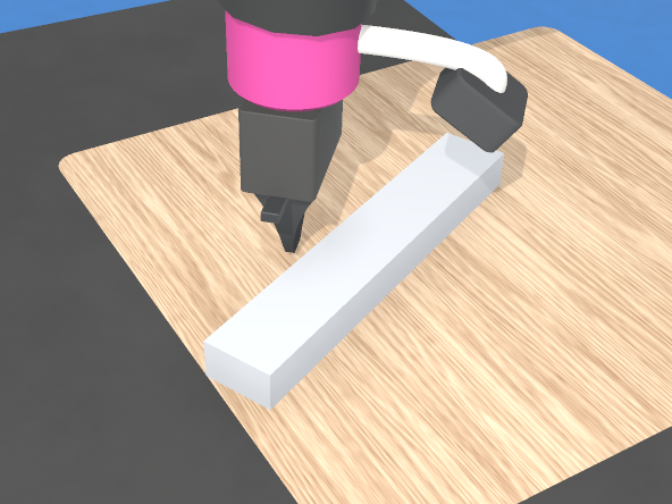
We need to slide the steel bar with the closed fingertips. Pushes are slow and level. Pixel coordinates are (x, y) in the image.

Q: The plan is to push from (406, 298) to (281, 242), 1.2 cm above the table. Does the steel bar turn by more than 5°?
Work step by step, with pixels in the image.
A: In the image, it goes mostly left.
The center of mass is at (370, 253).
The push's line passes below the center of mass.
Pushing left, below the center of mass, turns it clockwise.
Answer: Yes.
